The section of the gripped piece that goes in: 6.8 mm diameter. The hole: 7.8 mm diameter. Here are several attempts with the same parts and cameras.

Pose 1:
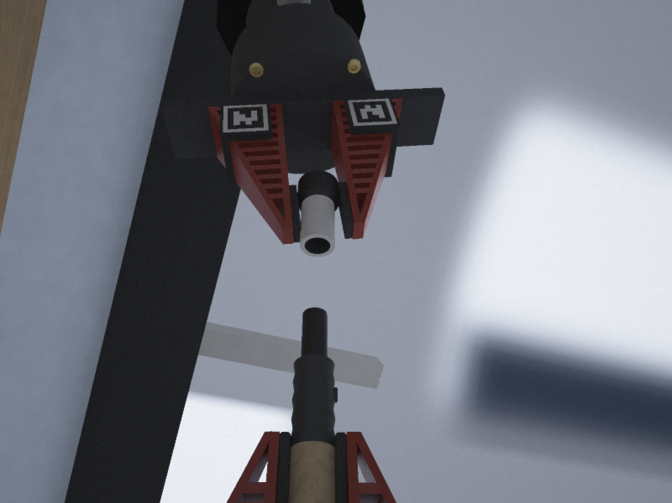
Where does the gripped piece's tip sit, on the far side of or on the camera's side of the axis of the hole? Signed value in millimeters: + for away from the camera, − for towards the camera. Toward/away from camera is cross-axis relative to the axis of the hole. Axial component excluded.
2.3

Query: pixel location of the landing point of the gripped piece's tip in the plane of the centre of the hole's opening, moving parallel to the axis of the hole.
(315, 250)

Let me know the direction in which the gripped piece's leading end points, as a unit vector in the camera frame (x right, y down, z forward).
[0.00, -0.77, 0.64]

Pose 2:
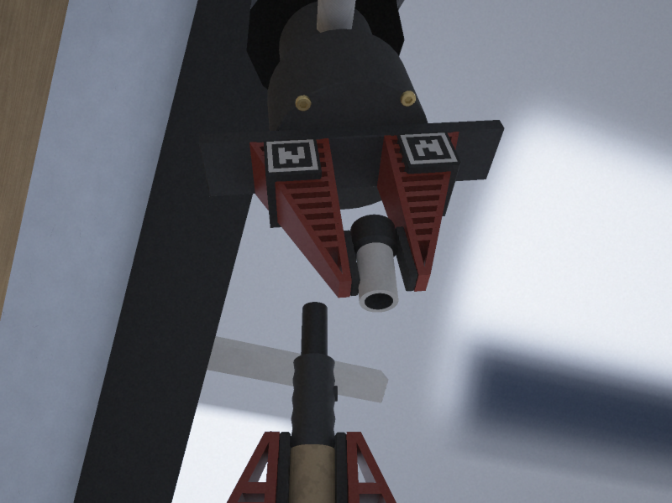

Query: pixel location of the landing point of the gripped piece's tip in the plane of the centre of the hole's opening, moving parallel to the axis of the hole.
(315, 303)

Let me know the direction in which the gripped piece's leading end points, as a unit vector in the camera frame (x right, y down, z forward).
[0.00, -0.83, 0.56]

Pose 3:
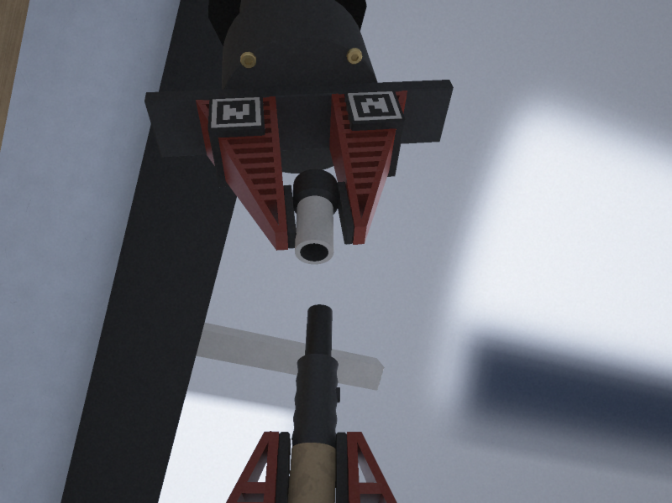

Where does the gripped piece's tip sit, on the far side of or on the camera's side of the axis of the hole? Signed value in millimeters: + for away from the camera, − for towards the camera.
10.1

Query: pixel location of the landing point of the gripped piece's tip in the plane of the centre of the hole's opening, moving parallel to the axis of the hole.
(320, 274)

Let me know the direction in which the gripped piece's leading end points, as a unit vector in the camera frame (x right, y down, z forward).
[0.03, -0.80, 0.60]

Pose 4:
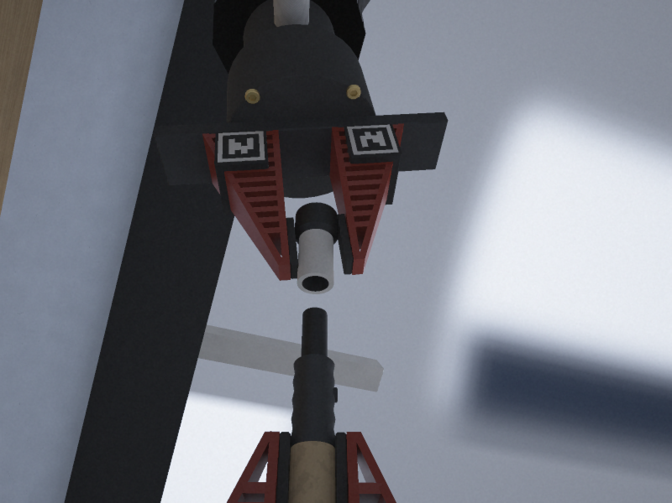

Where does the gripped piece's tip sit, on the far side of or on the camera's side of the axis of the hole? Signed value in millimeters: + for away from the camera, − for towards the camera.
0.0

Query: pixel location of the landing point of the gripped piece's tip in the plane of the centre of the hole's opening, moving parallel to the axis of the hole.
(315, 283)

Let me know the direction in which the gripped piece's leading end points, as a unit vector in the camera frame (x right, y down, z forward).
[0.00, -0.77, 0.64]

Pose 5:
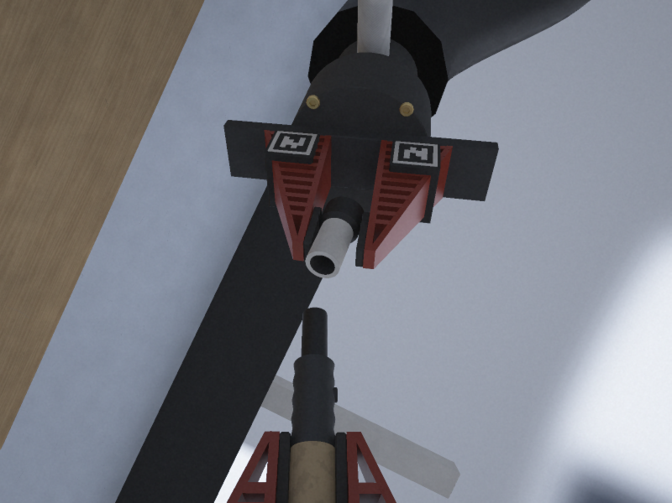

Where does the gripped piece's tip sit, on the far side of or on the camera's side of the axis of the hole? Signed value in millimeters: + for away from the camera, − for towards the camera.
1.7

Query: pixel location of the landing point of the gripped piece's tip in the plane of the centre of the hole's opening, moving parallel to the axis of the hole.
(331, 273)

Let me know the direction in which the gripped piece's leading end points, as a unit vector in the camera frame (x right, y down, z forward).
[0.00, -0.77, 0.64]

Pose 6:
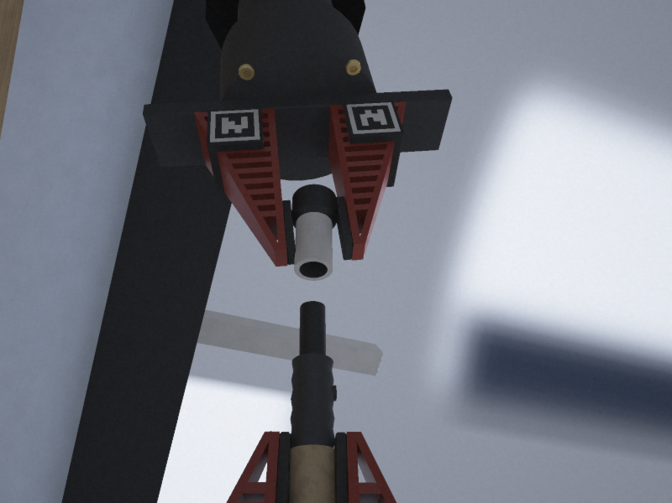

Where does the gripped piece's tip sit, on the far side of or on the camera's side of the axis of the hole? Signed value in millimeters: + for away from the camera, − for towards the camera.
3.6

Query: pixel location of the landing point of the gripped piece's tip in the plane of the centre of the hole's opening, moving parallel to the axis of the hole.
(313, 277)

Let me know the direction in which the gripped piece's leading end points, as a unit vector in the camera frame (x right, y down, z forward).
[-0.01, -0.84, 0.54]

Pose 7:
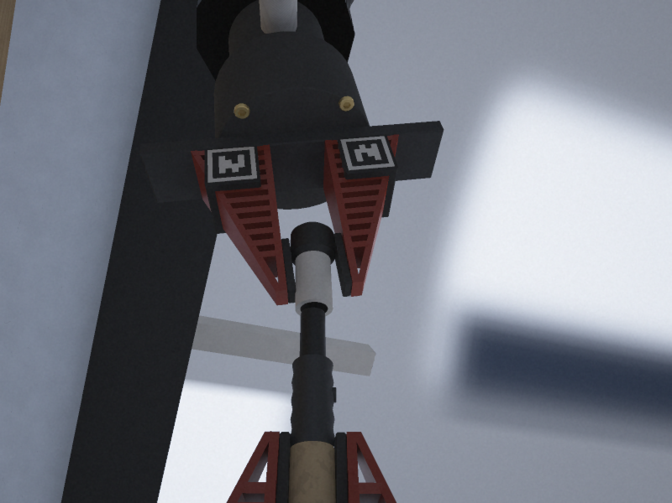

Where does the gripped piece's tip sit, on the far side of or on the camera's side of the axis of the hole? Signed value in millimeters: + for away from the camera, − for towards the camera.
-1.4

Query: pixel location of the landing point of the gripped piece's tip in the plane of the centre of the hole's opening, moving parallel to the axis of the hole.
(312, 306)

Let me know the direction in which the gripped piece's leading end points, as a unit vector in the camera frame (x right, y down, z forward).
[-0.01, -0.77, 0.64]

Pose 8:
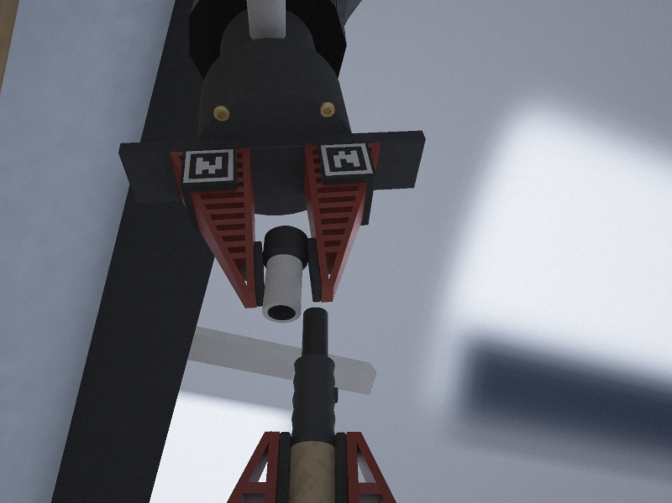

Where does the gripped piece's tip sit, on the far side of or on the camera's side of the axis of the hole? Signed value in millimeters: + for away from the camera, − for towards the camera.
-0.9

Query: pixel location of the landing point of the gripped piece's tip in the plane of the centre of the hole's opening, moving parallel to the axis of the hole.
(315, 312)

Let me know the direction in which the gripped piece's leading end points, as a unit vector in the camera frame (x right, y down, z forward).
[0.00, -0.77, 0.63]
